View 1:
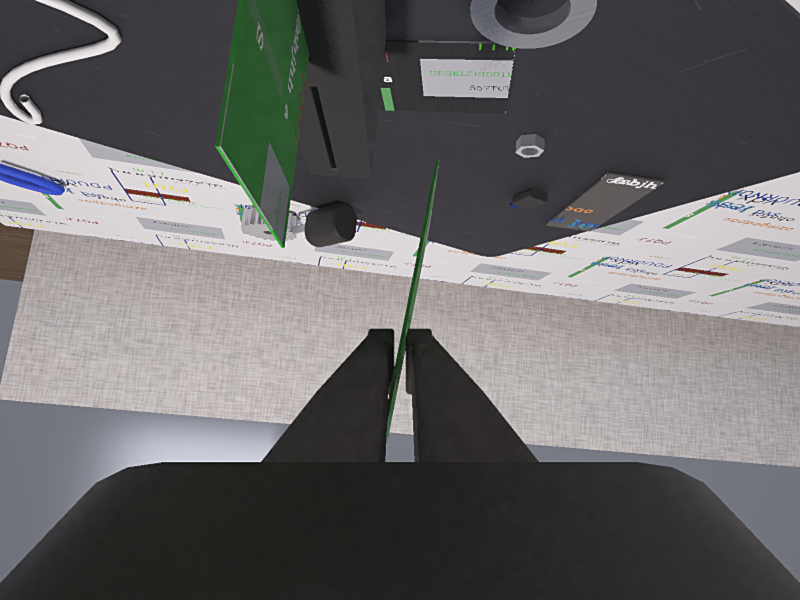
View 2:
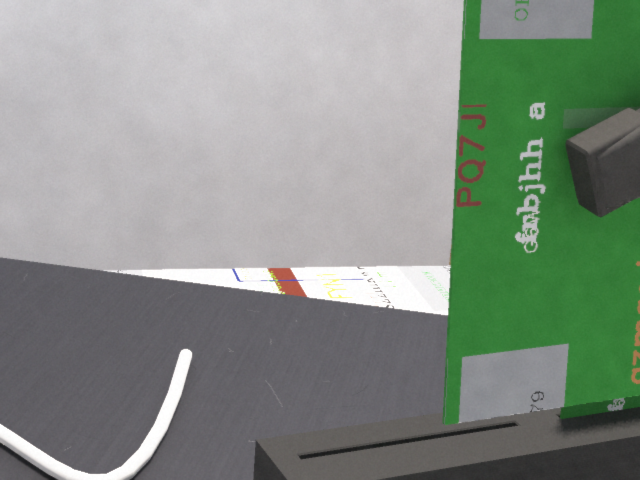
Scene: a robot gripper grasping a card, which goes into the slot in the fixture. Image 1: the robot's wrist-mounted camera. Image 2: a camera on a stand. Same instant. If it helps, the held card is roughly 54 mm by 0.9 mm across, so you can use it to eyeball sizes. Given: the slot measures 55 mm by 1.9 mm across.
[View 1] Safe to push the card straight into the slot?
Not yet. Swing the card's tail end 6° right, pivoting on its tip. Shift the card 35.3 mm left and 14.2 mm away from the camera. Then slide it straight in.
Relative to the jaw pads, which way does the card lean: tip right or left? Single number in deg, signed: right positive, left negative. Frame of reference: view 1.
11
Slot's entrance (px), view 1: [325, 133]
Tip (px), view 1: [432, 198]
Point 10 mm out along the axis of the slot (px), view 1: [321, 162]
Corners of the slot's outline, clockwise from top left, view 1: [310, 87], [317, 88], [336, 168], [331, 168]
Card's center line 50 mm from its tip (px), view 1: [399, 362]
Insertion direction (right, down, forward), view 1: [0.08, -0.97, 0.21]
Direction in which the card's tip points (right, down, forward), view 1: [0.19, -0.96, 0.21]
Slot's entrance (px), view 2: [412, 439]
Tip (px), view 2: [563, 406]
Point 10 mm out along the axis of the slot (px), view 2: [417, 398]
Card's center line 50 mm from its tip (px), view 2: [582, 153]
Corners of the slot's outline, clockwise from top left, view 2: [300, 454], [512, 421], [517, 425], [303, 458]
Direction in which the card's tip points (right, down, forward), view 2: [-0.03, 0.97, 0.22]
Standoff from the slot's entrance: 24.2 mm
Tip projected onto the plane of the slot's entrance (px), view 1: [437, 125]
